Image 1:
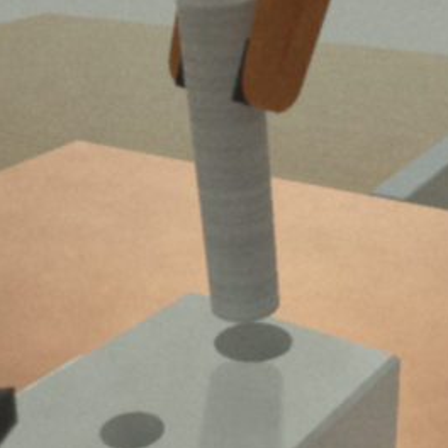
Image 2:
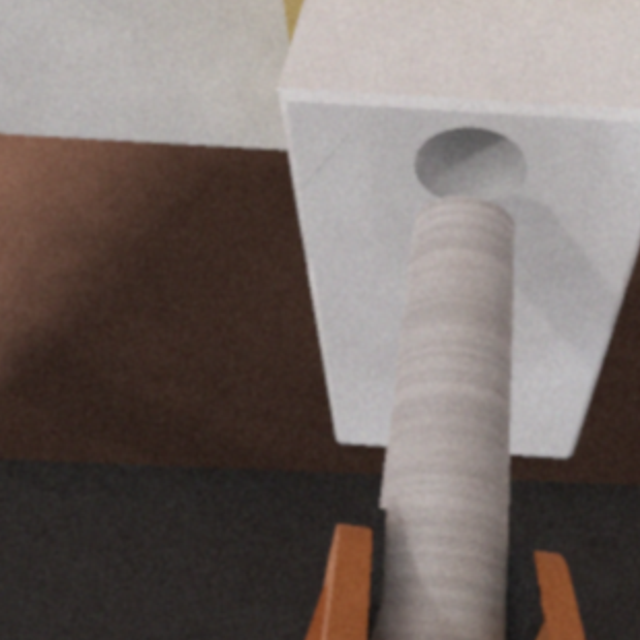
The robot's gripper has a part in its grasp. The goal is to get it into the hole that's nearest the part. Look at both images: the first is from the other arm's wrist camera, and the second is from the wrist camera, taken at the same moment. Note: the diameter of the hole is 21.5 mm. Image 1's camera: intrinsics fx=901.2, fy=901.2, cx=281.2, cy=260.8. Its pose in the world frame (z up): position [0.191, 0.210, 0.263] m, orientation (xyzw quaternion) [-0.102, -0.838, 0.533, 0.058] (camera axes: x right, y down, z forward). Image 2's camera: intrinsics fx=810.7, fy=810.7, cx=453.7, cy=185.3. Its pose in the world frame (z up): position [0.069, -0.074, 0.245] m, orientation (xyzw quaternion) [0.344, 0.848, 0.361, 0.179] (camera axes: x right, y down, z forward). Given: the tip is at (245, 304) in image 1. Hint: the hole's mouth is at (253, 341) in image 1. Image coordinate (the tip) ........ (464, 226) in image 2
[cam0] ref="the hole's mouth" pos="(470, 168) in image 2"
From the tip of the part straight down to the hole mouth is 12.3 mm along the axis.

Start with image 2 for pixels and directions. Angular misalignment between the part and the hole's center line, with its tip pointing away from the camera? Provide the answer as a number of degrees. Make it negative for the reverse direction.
-4.2

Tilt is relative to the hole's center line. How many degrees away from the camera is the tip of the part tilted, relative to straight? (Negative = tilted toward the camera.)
-4.2°

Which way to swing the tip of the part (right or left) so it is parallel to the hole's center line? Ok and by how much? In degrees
0.6° left

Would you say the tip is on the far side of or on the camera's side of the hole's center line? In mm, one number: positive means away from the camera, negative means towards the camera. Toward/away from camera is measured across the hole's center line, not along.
2.4
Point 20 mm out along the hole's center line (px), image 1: (251, 275)
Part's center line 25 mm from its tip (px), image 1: (237, 219)
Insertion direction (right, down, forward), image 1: [0.01, 0.91, 0.43]
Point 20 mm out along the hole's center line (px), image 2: (465, 252)
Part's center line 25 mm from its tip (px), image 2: (455, 352)
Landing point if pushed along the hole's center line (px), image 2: (467, 177)
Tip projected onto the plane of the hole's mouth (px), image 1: (246, 344)

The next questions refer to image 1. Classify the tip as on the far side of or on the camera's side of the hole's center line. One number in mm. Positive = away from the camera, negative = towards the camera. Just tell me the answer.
-1.7

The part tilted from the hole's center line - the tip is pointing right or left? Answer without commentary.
Right

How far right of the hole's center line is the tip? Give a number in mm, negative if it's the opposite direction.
-1.8
